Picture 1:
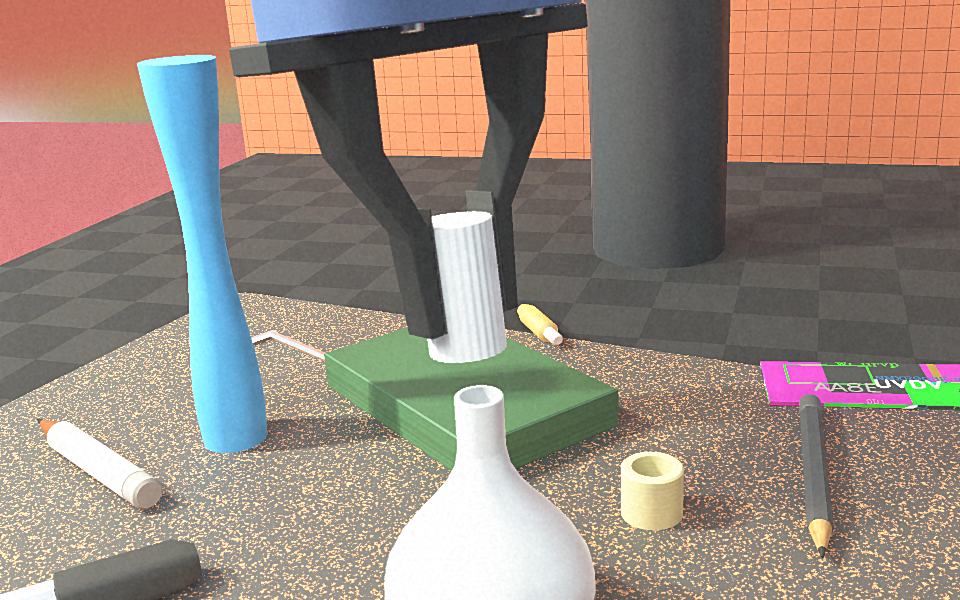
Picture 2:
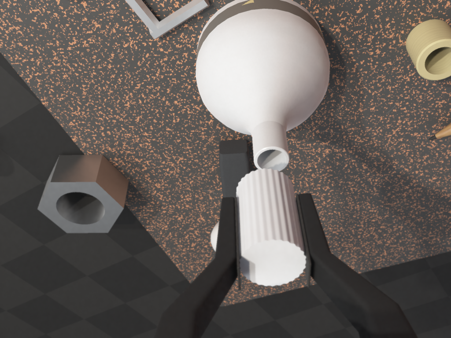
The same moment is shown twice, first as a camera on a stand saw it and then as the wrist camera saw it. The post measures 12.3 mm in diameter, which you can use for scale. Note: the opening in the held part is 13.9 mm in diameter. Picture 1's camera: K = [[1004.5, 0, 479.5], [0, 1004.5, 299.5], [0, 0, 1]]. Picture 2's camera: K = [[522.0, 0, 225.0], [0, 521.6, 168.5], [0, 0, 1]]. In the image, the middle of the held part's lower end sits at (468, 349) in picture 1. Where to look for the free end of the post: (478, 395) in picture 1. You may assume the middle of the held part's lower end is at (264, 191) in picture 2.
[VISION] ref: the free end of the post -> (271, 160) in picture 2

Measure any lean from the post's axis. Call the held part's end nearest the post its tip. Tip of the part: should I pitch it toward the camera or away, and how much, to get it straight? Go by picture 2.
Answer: Toward, 6.2°
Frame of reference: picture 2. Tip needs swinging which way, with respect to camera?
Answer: Toward the camera.
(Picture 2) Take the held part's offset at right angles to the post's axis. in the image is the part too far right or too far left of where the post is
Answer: too far left
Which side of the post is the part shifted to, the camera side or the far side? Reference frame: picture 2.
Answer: The far side, 0.6 mm.
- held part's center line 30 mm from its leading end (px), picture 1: (452, 228)
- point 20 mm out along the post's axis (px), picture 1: (474, 321)
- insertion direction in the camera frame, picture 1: [0.05, 0.94, 0.35]
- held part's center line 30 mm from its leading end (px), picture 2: (272, 258)
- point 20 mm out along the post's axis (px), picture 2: (276, 202)
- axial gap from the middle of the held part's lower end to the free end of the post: 13.9 mm
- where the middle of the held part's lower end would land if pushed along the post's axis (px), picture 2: (262, 162)
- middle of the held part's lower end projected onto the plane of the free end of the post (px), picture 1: (471, 401)
